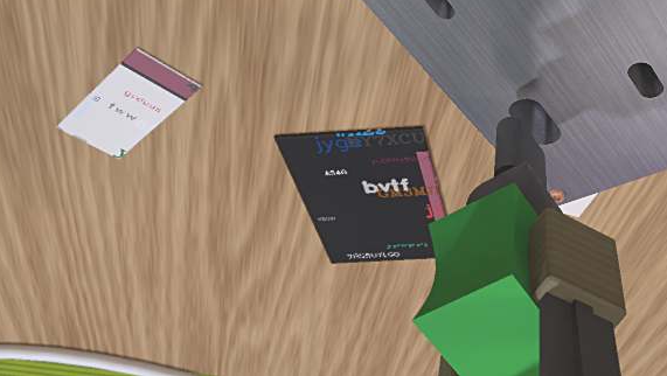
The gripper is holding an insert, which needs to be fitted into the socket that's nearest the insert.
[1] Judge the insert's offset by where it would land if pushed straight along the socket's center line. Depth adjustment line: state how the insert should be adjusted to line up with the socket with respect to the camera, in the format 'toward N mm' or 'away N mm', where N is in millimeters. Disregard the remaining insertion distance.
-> away 6 mm

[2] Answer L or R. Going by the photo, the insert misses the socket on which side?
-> L

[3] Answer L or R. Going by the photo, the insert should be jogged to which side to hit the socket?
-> R

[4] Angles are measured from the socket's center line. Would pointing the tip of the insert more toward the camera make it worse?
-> No

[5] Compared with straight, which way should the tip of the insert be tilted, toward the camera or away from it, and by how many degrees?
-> Toward the camera, 17°

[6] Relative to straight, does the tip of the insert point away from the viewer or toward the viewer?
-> away

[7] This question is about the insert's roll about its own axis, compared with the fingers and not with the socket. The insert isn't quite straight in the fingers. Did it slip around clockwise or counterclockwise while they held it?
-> It slipped around clockwise, 28 degrees.
